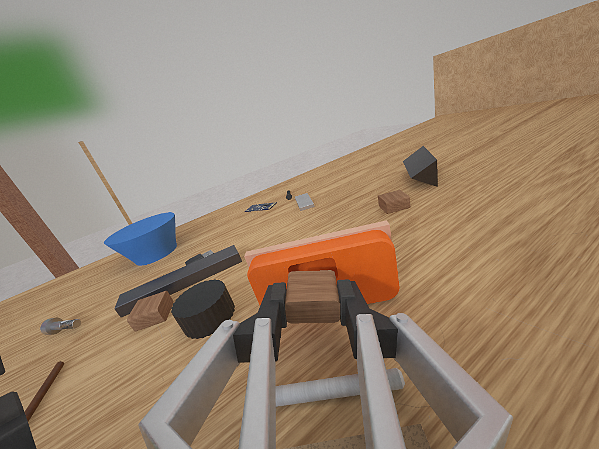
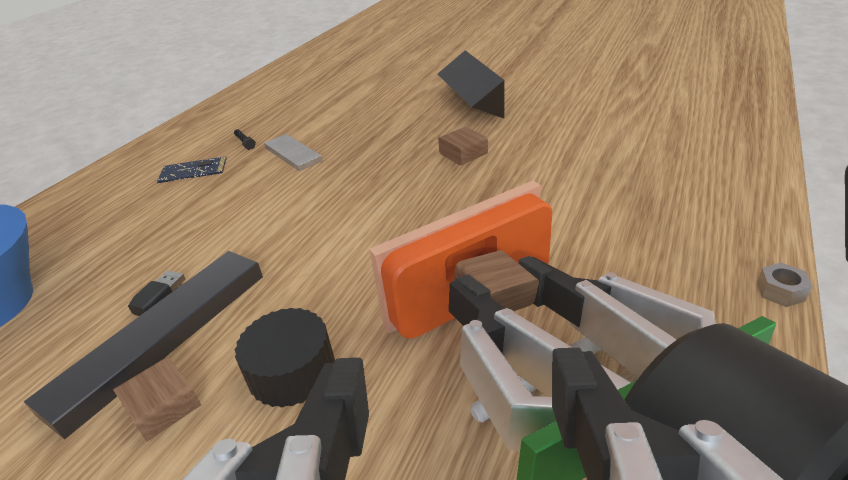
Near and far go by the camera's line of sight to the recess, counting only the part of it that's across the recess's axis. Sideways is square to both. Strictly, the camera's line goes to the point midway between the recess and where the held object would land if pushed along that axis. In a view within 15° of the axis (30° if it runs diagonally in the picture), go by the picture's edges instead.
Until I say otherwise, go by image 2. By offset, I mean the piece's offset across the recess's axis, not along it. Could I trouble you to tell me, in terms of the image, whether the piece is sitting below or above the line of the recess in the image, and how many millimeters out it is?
Below, 1.2 mm
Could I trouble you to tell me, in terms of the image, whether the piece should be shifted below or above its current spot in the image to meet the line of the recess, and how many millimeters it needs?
Above, 1.2 mm
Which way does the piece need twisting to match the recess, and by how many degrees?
Counterclockwise, 11°
